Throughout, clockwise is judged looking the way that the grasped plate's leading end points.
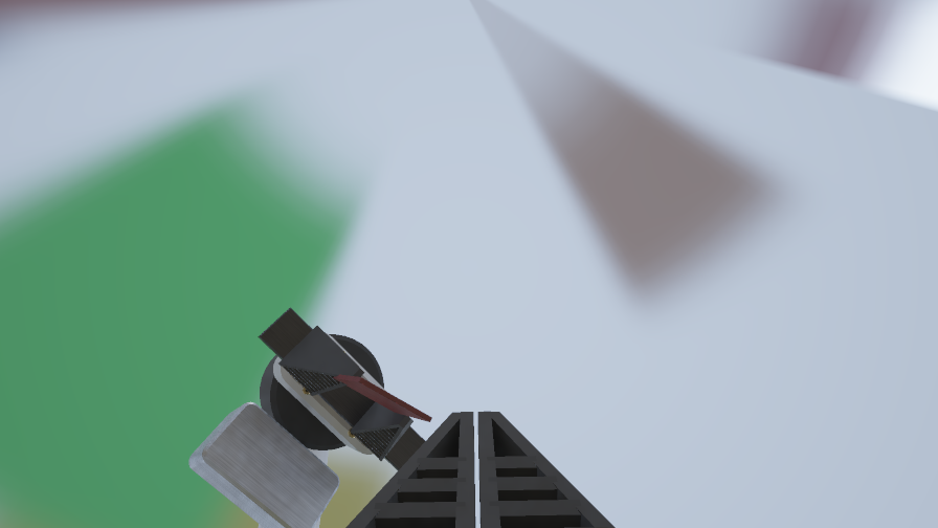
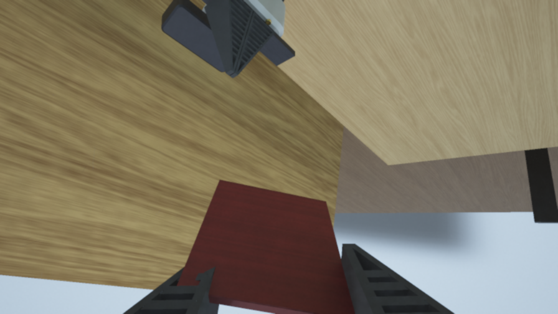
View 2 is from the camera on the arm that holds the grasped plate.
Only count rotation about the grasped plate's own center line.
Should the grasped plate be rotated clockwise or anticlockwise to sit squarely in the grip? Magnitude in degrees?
anticlockwise, 14°
